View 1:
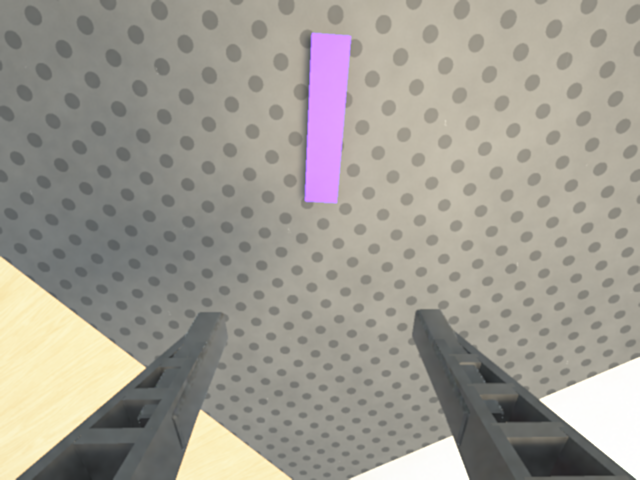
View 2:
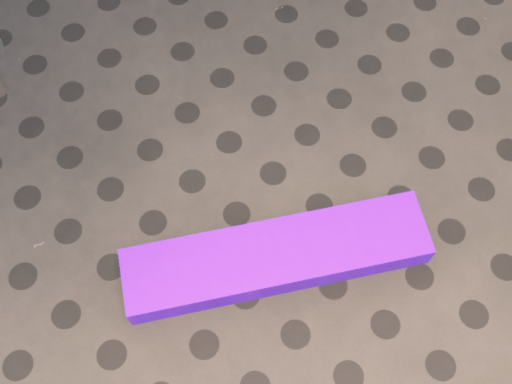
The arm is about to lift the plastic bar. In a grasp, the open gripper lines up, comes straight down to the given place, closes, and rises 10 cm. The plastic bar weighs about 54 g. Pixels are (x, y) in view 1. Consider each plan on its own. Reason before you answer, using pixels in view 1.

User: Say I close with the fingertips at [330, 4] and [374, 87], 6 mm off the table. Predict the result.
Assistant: Way in: clear.
The fingers overlap it by 9 mm from their tips.
They meet a corner or a slope.
That's too steep for friction to hold.
Answer: It slips out as the fingers close.

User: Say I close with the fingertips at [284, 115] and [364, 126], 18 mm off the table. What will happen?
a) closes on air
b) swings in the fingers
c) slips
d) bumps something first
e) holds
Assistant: Way in: clear.
Between the pads: nothing. They close 3 mm short of it.
Answer: a
